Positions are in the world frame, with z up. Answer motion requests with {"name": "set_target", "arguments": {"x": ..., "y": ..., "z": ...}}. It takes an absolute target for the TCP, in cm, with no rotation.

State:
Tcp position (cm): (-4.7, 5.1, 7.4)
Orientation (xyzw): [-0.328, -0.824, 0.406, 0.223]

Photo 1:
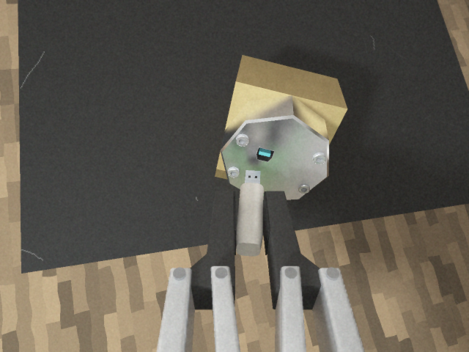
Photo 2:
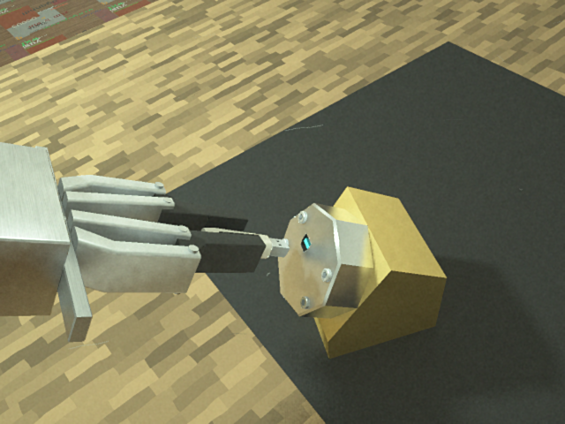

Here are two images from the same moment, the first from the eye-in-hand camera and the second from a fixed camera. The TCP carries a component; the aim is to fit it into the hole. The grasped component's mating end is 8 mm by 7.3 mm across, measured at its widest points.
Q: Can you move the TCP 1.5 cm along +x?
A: {"name": "set_target", "arguments": {"x": -3.2, "y": 5.1, "z": 7.4}}
